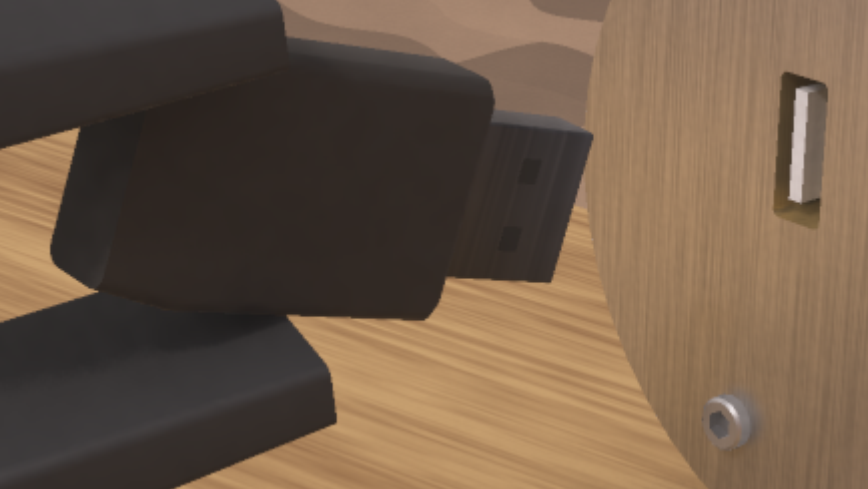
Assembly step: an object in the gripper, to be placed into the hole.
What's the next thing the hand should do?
Tilt the object's back end 14° down in the image and 6° away from the camera, pivoting on its tip. Turn it 4° counterclockwise, as seen from its back end. Shift the object 1.4 mm down in the image and 0.9 mm toward the camera. Then push it straight in.
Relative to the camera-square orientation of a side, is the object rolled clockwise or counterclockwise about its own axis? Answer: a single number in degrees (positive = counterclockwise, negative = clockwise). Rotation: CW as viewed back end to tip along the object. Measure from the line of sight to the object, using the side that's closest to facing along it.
-16
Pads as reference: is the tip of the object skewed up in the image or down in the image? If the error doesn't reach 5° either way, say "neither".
Down
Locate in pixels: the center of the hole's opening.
(800, 150)
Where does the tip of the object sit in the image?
(555, 200)
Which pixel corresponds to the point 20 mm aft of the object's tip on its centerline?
(351, 182)
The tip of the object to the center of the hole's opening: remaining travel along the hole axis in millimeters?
26.1 mm
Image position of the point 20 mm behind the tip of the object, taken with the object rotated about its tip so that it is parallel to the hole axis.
(347, 256)
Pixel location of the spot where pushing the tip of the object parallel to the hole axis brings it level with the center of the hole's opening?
(788, 136)
